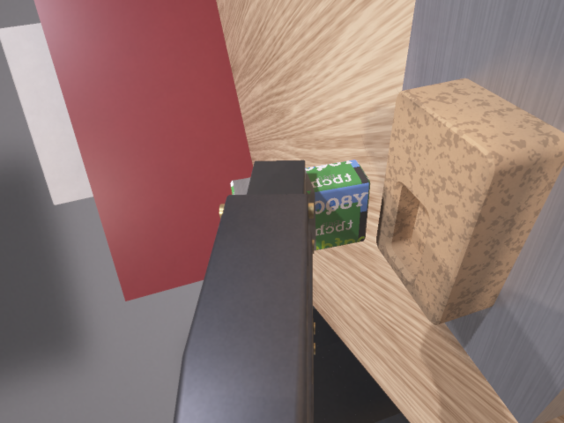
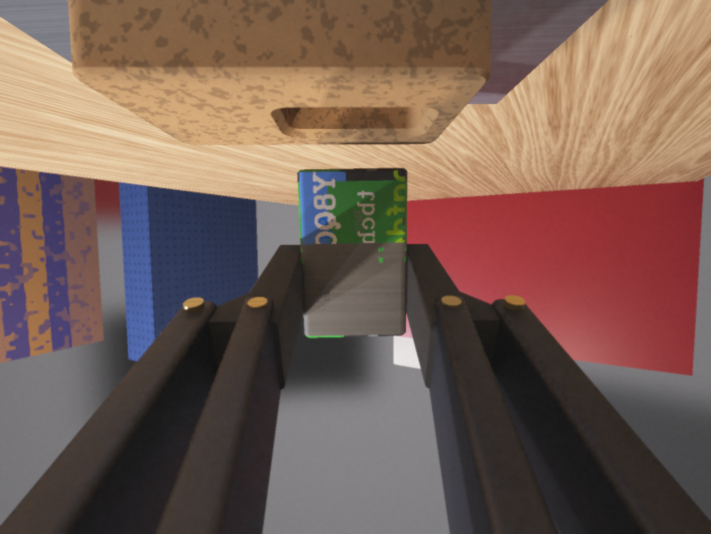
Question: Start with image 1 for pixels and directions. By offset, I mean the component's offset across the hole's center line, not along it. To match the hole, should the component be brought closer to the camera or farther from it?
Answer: Closer

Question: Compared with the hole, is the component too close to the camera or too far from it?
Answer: Too far

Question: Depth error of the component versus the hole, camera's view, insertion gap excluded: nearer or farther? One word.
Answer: farther

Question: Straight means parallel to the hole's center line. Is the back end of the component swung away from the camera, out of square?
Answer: Yes

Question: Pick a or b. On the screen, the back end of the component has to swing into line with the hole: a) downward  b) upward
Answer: a

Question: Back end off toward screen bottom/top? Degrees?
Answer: Toward screen top, 4°

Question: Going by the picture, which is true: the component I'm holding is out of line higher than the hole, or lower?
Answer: higher
